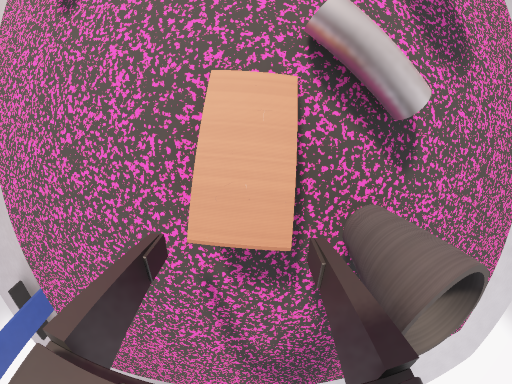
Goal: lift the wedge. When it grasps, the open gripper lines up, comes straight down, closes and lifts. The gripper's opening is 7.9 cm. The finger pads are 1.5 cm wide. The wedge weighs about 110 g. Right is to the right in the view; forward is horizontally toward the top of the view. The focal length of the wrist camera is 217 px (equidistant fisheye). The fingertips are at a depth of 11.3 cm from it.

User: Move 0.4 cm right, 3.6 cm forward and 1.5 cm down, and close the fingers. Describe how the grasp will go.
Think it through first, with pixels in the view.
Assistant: Open fingertips: (174, 176) and (315, 178)
Their height above the table: 2.2 cm
Way in: clear.
The fingers overlap it by 1.3 cm from their tips.
Width at the pads: 5.3 cm
Once gripped, the pads press on it head-on.
Weight: about 110 g
Center of mass: (245, 170), 0.2 cm horizontally from the middle of where it's gripped
The pads can hold that.
Answer: It's held firmly, and lifts cleanly.

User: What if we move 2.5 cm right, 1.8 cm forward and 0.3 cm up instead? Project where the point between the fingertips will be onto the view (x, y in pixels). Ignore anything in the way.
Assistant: (284, 221)

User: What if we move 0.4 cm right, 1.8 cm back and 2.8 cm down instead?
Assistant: (245, 249)

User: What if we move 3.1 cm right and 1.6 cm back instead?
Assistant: (290, 272)

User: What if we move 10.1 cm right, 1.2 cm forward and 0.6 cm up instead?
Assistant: (409, 228)

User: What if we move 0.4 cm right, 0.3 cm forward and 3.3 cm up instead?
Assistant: (238, 287)
